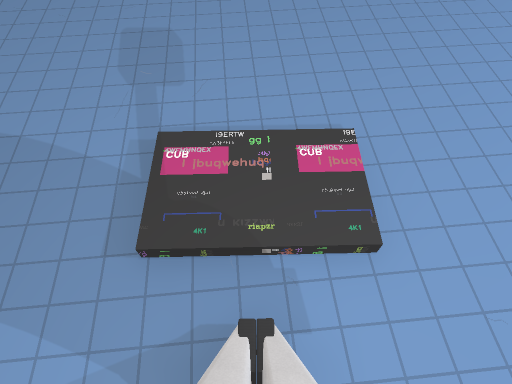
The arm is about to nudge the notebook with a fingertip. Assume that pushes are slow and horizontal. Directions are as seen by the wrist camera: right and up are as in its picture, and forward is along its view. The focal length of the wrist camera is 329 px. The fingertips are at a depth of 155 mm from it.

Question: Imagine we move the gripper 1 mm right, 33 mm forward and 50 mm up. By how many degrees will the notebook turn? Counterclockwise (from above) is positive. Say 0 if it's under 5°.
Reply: 0

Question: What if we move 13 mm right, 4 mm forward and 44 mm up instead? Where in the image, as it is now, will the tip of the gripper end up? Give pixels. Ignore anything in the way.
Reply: (283, 234)

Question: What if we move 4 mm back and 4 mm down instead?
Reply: (256, 342)
